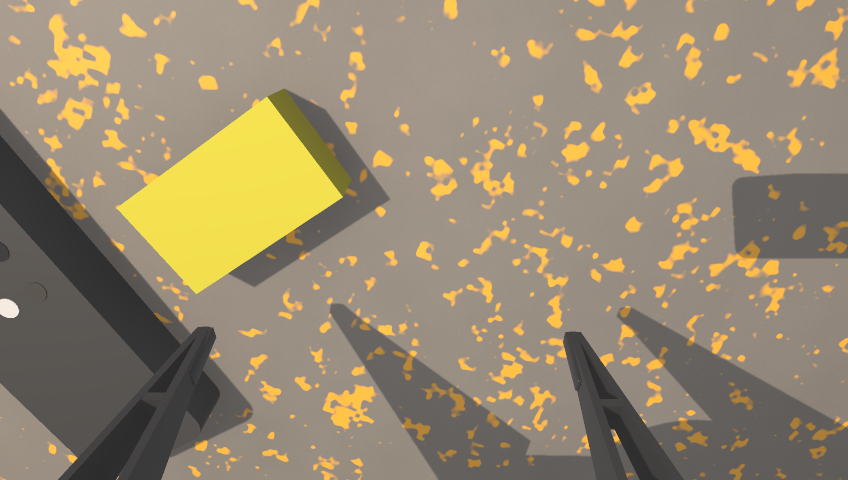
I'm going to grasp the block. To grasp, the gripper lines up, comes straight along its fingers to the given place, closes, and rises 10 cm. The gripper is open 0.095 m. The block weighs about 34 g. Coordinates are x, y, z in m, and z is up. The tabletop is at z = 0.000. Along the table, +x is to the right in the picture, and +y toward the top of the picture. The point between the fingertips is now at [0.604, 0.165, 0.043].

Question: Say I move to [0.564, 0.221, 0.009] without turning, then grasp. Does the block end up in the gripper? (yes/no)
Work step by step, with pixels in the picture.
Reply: Open fingertips: [94, 102] and [419, 106]
Their height above the table: 0.009 m
Way in: clear.
The fingers overlap it by 0.011 m from their tips.
They meet a corner or a slope.
That's too steep for friction to hold.
Answer: no
